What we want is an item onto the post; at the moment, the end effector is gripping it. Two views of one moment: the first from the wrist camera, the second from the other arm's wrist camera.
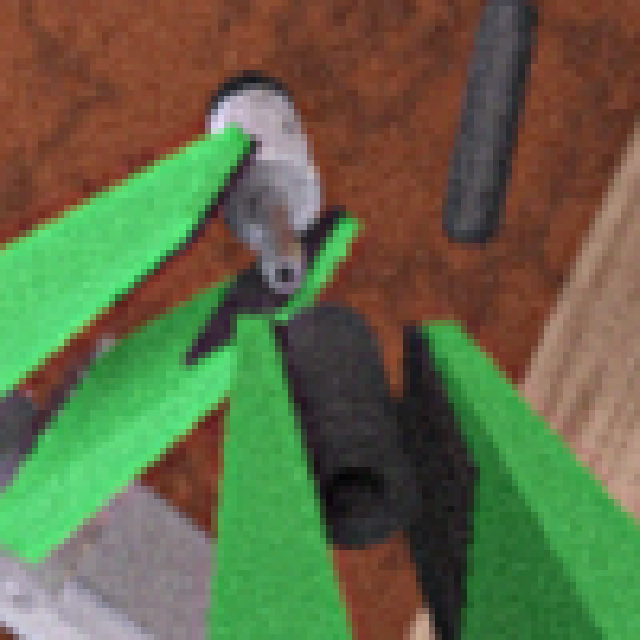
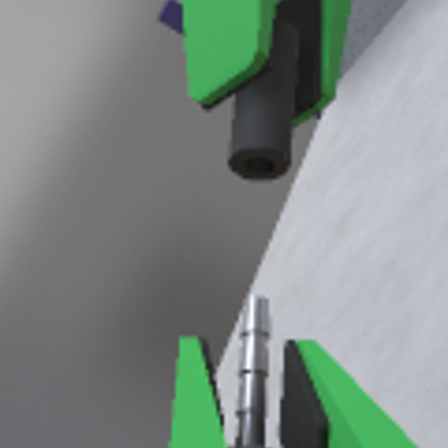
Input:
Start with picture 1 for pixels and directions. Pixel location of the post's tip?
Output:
(285, 275)

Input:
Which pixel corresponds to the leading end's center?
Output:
(323, 351)

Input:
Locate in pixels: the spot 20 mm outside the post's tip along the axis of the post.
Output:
(301, 346)

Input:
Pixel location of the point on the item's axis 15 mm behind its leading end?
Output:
(339, 425)

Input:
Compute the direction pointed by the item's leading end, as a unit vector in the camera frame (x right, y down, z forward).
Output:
[0.01, -0.37, 0.93]

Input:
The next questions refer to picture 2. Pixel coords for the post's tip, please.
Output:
(256, 301)

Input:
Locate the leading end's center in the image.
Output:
(259, 165)

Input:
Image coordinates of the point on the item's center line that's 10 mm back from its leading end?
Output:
(263, 116)

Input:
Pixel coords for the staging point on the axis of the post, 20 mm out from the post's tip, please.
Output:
(261, 192)

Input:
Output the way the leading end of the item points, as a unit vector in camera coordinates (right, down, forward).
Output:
[-0.13, 0.91, -0.40]

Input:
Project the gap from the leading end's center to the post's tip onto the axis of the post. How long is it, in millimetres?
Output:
27.1 mm

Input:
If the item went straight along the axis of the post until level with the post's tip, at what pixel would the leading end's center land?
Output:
(252, 309)

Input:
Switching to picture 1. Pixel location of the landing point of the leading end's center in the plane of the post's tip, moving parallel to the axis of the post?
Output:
(299, 253)

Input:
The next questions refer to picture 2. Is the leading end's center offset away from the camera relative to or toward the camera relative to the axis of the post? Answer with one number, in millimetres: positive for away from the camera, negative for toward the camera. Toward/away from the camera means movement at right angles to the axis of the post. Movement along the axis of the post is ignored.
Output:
2.8

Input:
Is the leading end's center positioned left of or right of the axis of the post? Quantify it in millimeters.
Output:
0.7 mm left

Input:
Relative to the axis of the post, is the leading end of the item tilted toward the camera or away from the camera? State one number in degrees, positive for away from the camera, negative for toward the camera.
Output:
2

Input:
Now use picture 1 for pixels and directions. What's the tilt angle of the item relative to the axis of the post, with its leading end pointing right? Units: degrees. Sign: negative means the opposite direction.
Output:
1
